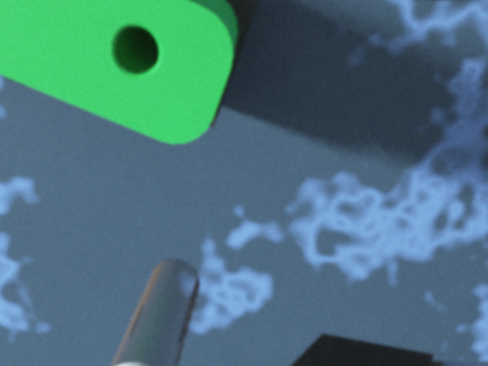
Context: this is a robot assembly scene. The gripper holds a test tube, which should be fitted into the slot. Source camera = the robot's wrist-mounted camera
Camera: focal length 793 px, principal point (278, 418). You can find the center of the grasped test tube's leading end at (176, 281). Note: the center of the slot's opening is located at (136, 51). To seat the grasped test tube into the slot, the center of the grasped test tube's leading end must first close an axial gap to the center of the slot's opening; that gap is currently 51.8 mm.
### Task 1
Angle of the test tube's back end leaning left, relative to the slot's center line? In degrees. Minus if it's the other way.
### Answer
2.0
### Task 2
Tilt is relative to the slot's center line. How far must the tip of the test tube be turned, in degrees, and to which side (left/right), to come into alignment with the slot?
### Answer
2.0 degrees, left
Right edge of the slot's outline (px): (159, 51)
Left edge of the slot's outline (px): (114, 51)
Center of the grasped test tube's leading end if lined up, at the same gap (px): (94, 96)
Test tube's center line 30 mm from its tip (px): (150, 351)
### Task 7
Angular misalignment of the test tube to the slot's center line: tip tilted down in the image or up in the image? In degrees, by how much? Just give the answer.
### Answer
Down, 1.7°
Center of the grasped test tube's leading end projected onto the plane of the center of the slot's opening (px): (195, 197)
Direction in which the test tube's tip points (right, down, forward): [0.02, -0.51, 0.86]
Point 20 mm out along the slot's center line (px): (123, 65)
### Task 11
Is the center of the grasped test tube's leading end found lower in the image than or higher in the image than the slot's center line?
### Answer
Lower
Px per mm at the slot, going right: 4.6
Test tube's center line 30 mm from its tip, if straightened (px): (158, 356)
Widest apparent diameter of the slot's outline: 50 px
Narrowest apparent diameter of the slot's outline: 44 px
